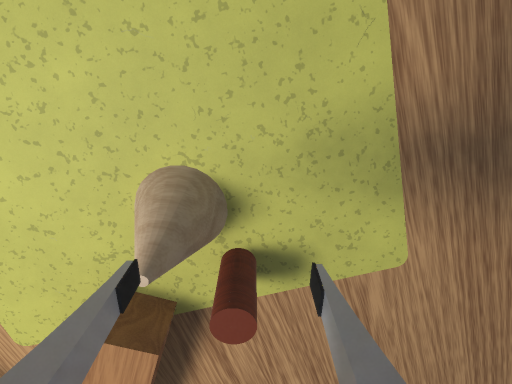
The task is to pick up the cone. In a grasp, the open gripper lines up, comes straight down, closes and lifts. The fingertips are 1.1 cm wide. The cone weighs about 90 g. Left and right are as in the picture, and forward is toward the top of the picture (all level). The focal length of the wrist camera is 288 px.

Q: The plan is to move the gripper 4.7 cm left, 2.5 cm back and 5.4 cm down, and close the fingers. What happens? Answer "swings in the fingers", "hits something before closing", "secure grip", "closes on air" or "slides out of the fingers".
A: secure grip
